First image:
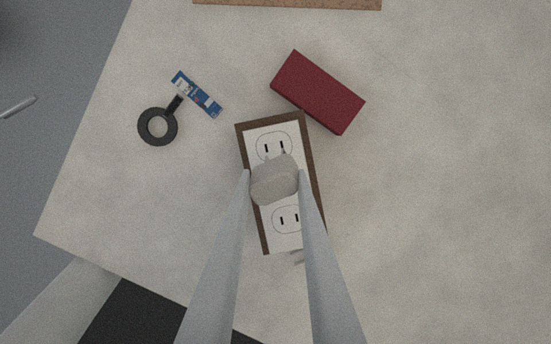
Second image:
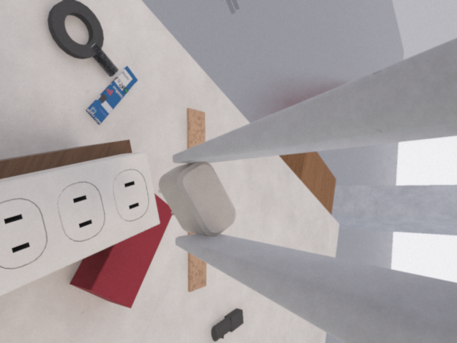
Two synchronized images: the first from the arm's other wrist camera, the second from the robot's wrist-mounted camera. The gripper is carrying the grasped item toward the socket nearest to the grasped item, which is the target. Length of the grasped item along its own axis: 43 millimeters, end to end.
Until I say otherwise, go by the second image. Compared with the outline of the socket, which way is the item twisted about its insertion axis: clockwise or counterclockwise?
It's twisted counterclockwise.
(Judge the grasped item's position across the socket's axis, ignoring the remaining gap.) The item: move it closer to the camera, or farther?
Farther
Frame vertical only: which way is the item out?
Toward the bottom
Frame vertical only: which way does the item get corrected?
Toward the top
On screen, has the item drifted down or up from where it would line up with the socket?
Down
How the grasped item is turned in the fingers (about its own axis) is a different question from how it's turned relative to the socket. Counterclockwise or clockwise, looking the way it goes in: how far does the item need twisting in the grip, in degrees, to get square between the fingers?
clockwise, 29 degrees
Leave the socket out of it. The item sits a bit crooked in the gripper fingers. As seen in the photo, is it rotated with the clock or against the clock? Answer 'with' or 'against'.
against
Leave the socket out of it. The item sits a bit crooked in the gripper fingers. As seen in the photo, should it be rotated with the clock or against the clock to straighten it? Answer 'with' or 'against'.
with
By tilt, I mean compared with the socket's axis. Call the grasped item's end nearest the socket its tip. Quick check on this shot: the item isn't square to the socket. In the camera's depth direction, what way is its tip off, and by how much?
Away from the camera, 24°
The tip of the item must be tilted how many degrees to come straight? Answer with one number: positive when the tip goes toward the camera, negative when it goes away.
+24°
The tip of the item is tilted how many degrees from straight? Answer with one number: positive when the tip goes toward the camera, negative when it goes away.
-24°
